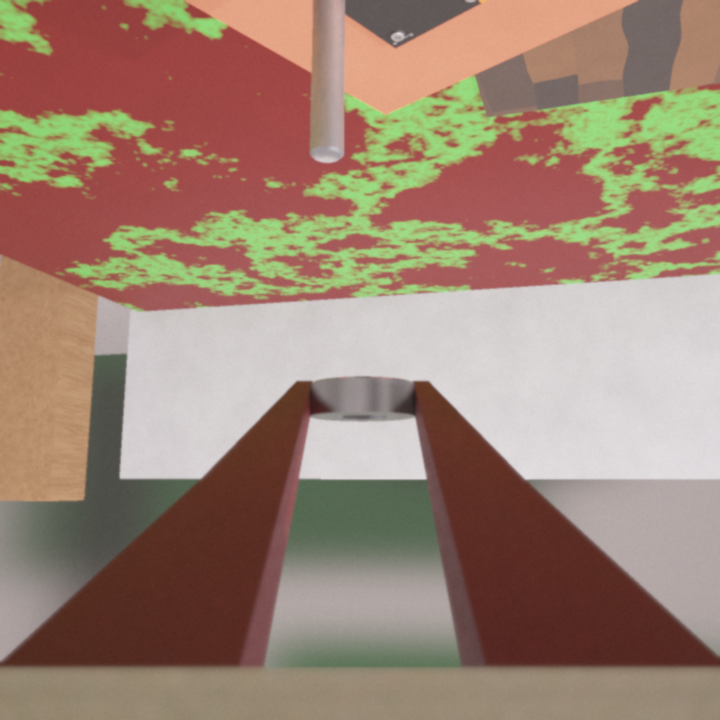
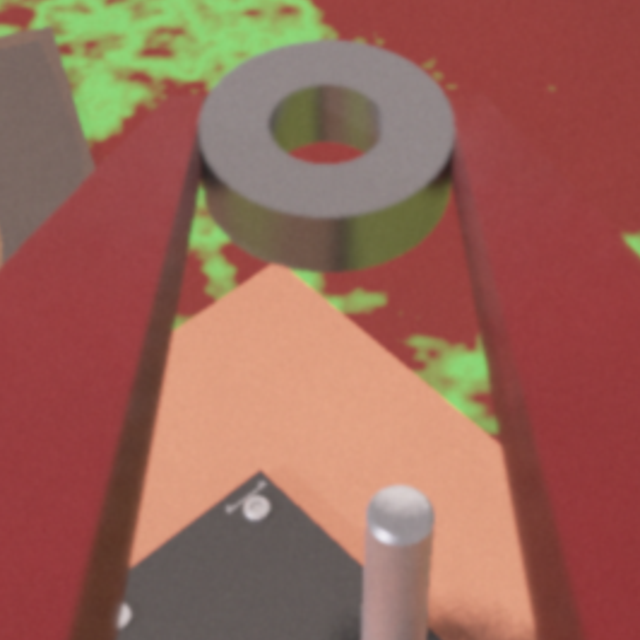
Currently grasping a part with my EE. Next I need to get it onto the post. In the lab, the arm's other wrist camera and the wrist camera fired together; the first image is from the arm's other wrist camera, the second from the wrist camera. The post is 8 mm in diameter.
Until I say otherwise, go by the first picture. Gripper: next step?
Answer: Move the part 9 mm to the left and 1 mm further from the camera. Then push it straight on.

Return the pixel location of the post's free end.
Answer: (326, 156)

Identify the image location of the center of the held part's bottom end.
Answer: (362, 383)

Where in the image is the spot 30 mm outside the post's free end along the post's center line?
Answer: (325, 278)

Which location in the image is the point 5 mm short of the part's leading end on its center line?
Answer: (362, 406)

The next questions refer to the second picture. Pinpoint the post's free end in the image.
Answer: (400, 511)

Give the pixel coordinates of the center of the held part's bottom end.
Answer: (326, 181)

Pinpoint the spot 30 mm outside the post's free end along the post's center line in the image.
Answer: (409, 341)

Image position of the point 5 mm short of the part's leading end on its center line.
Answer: (326, 143)

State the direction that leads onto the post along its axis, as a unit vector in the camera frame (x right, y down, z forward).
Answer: [0.00, 0.76, 0.65]

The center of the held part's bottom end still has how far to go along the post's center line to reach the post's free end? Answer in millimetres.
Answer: 55 mm

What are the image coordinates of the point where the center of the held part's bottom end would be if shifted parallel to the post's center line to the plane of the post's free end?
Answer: (324, 520)

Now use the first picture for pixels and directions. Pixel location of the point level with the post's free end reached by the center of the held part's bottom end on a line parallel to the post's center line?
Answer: (363, 154)
